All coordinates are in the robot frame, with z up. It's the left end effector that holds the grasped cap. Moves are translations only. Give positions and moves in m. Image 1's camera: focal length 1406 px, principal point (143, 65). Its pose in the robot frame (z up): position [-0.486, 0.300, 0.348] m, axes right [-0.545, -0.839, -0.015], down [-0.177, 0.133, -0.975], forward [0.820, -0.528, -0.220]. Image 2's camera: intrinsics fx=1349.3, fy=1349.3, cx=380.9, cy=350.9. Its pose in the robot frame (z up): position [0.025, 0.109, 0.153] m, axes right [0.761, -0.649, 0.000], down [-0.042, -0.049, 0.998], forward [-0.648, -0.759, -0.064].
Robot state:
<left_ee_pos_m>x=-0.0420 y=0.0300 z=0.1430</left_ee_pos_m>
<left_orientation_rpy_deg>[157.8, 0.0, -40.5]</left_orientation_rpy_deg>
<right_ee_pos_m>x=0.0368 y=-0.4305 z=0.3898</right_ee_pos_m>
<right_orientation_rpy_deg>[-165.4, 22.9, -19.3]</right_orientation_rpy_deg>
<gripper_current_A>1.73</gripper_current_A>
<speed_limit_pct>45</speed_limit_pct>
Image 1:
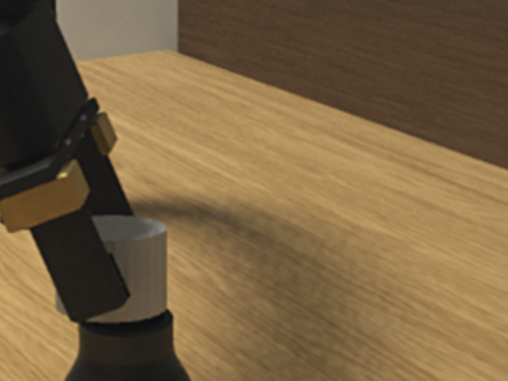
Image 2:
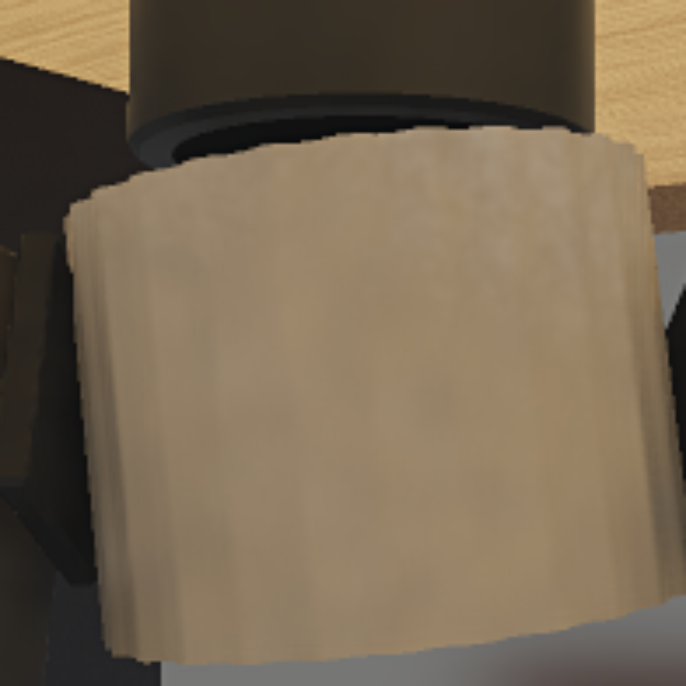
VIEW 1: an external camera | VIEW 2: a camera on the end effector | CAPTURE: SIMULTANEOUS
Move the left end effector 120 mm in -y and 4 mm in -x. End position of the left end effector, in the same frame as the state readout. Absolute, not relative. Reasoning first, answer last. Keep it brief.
Now at x=-0.0420 y=0.0300 z=0.1430
Move by x=-0.0040 y=-0.1200 z=0.0000
x: -0.0420 - 0.0040 = -0.0460
y: 0.0300 - 0.1200 = -0.0900
z: 0.1430 + 0.0000 = 0.1430
=> x=-0.0460 y=-0.0900 z=0.1430
